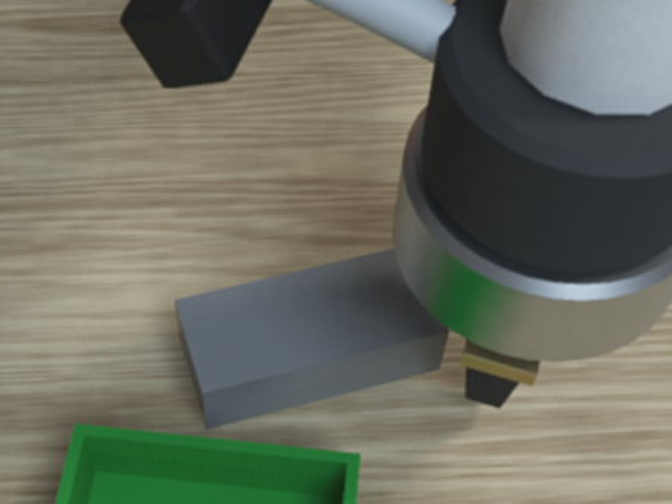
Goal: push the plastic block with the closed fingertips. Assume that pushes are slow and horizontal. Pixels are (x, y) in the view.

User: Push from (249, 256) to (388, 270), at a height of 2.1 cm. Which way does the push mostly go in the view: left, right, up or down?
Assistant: right

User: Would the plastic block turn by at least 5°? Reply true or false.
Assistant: true
